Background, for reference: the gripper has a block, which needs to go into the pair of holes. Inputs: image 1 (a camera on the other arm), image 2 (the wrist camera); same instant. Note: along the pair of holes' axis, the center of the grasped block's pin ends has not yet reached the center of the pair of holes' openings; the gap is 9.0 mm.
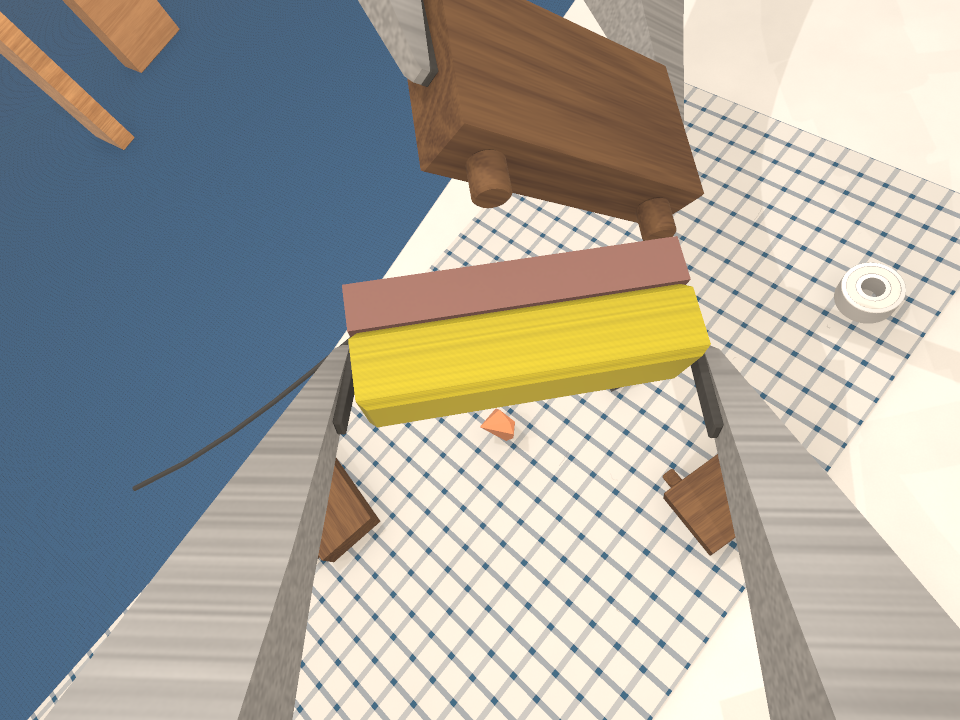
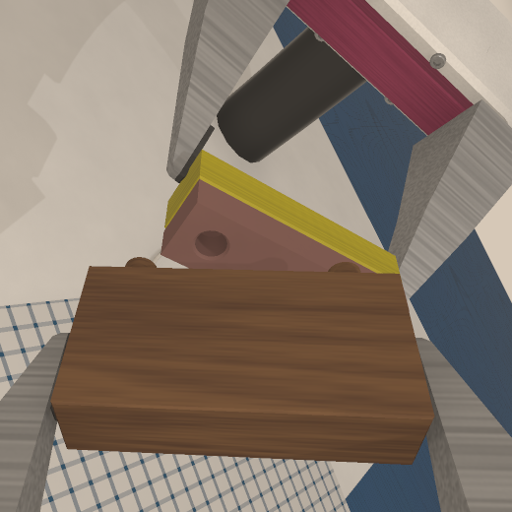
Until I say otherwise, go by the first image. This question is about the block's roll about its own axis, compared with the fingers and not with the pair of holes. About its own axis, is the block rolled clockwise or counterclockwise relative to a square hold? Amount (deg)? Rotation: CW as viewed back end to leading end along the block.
0.0°
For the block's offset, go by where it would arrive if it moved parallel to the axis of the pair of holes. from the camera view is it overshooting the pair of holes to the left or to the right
to the right
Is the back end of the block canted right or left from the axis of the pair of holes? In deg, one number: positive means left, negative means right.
-1.3
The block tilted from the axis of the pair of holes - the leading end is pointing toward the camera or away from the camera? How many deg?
Away, 0.2°
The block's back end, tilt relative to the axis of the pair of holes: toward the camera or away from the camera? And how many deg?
Toward, 0.2°
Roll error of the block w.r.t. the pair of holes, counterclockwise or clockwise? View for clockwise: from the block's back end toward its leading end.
Counterclockwise
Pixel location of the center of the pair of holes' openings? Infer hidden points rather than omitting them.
(509, 280)
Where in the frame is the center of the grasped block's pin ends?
(585, 219)
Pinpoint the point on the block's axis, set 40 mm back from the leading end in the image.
(548, 62)
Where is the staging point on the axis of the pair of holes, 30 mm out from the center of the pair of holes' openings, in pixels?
(483, 156)
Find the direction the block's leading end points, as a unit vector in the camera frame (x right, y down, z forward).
[0.15, 0.94, -0.29]
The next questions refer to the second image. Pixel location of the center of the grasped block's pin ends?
(241, 270)
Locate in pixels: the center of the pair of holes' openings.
(289, 284)
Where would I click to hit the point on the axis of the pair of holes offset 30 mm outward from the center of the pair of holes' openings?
(295, 376)
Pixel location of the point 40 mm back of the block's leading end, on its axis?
(237, 410)
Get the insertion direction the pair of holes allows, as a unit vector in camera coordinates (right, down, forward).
[0.06, -0.75, 0.65]
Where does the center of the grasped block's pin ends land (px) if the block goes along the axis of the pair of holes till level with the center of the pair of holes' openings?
(241, 245)
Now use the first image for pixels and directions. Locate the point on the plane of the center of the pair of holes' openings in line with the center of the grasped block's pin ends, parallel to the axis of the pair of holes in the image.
(595, 259)
